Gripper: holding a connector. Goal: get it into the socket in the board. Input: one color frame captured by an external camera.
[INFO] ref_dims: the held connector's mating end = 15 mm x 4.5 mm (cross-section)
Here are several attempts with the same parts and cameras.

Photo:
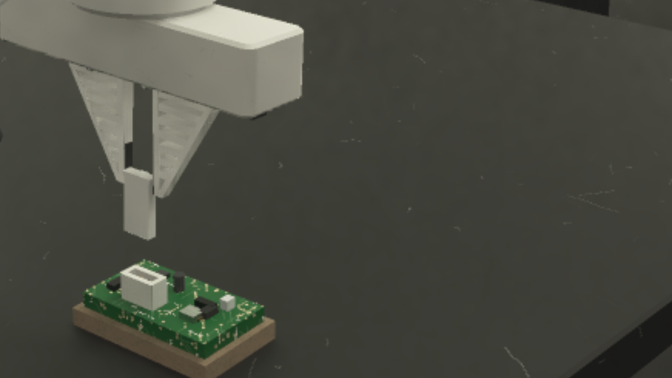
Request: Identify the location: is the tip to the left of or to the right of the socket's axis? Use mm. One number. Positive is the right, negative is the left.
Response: -0.9
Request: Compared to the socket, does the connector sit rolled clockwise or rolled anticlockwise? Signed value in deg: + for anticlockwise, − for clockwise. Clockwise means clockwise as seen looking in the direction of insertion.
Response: 1

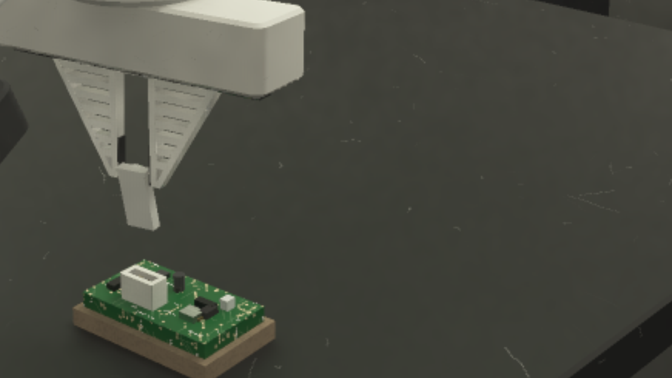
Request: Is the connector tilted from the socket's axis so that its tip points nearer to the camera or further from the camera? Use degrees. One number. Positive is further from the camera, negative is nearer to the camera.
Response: 4
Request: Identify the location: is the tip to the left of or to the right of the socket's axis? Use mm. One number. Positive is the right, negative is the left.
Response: 1.2
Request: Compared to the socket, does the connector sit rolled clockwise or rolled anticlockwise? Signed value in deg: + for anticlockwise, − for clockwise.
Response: 6

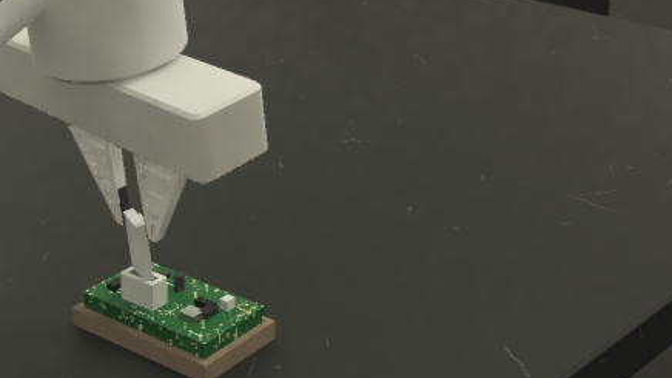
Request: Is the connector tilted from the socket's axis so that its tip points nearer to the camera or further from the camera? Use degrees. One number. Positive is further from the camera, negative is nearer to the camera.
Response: 5
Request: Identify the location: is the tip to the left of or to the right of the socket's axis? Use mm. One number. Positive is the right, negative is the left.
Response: 0.0
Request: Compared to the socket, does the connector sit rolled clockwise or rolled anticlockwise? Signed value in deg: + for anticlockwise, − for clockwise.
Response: -23

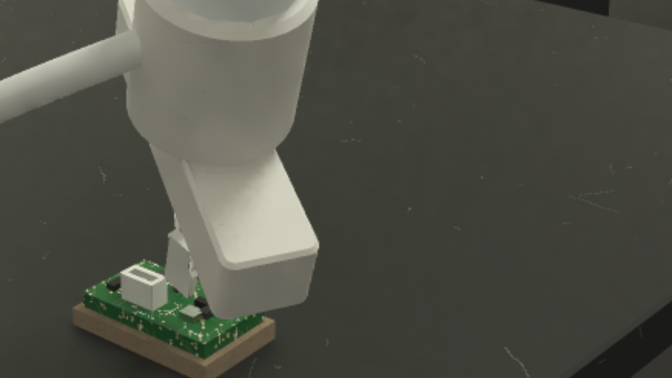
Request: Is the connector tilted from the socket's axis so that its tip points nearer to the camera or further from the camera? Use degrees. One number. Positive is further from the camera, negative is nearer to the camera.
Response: 24
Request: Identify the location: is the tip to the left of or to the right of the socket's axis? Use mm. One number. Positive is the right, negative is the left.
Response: 15.9
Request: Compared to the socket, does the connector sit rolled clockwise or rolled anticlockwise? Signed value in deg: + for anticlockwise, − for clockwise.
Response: -2

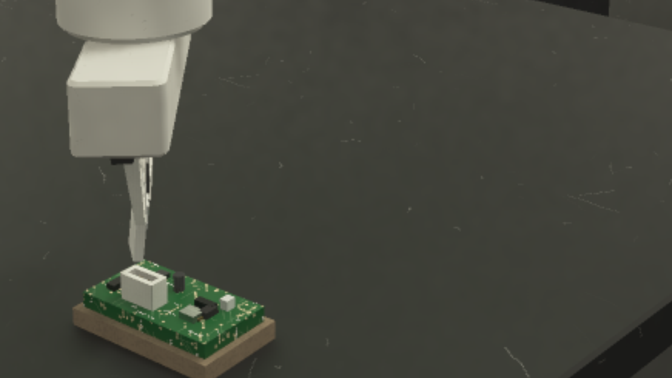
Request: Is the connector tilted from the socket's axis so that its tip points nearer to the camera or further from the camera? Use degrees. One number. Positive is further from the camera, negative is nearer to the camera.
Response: 7
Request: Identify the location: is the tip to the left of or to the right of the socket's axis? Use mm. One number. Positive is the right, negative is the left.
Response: -3.0
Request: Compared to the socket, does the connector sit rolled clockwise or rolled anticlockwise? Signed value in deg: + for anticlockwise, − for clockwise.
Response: -36

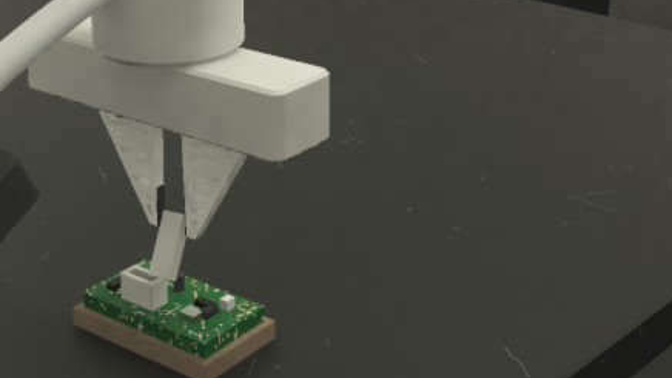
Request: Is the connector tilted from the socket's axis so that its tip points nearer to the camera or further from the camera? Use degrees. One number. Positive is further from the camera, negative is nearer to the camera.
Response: -25
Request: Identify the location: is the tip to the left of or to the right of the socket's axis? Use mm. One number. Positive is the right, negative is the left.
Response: 8.2
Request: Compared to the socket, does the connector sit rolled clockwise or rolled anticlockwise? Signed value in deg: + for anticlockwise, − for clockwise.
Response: -11

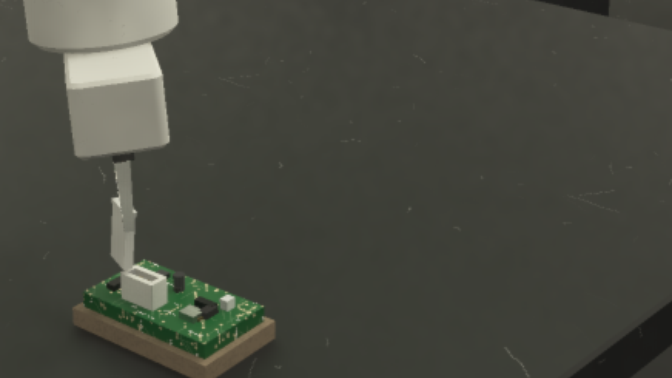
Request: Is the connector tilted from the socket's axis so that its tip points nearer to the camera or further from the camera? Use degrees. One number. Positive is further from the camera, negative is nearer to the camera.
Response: 4
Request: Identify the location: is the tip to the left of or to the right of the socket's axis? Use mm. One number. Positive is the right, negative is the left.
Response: -9.6
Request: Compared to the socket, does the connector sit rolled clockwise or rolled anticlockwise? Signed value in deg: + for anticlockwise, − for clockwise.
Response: -20

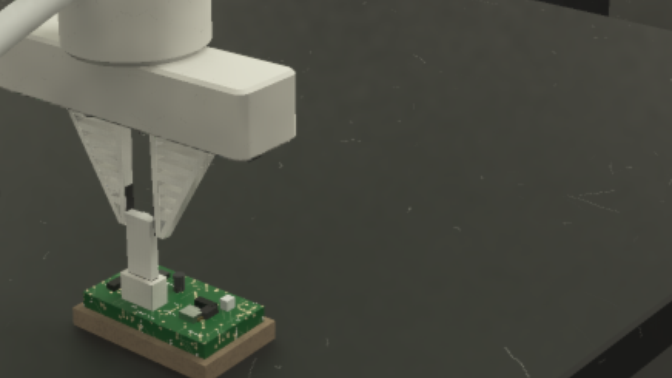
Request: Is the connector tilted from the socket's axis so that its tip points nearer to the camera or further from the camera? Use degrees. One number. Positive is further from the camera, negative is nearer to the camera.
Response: 0
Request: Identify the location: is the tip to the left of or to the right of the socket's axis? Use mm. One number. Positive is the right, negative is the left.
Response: 0.0
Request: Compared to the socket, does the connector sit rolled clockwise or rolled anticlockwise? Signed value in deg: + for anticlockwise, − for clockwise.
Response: 0
